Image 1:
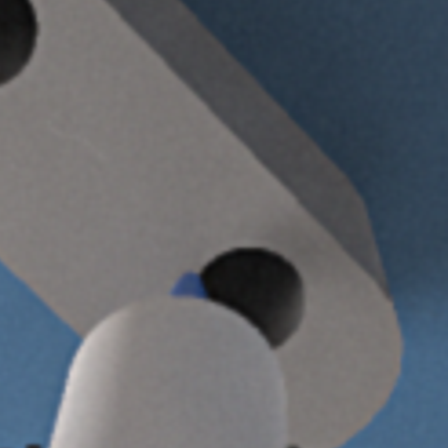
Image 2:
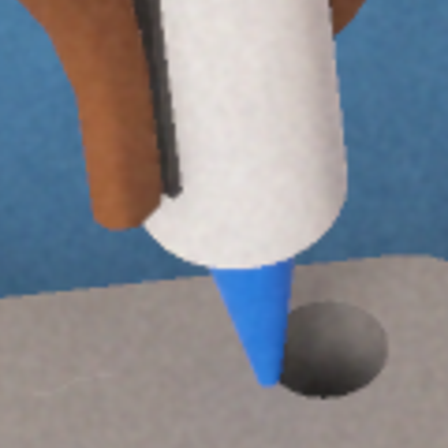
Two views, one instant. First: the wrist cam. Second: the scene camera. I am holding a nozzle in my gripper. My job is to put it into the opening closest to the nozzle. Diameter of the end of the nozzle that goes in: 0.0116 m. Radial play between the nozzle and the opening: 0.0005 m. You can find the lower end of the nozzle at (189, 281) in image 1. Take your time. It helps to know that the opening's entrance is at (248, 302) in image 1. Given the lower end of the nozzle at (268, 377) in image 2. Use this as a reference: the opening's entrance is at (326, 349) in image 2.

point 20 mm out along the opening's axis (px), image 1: (253, 375)
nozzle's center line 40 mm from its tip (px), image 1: (170, 441)
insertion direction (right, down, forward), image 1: [0.07, -0.46, 0.89]
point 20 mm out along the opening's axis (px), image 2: (316, 220)
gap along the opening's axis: 0.2 mm
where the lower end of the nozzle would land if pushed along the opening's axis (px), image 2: (268, 378)
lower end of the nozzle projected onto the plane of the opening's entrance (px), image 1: (189, 281)
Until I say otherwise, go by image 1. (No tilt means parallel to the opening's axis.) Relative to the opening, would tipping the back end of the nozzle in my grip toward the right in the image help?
Yes
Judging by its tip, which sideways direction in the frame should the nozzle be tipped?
Left
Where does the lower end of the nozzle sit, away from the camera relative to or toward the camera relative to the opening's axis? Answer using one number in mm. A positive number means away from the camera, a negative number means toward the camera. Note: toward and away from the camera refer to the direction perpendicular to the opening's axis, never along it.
-2.7
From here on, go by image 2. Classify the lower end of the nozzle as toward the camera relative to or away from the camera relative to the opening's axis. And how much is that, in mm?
toward, 3.1 mm
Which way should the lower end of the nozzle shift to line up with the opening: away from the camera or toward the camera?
away
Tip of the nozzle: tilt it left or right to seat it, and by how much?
Left by 1.5°
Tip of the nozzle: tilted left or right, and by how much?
Right by 1.5°
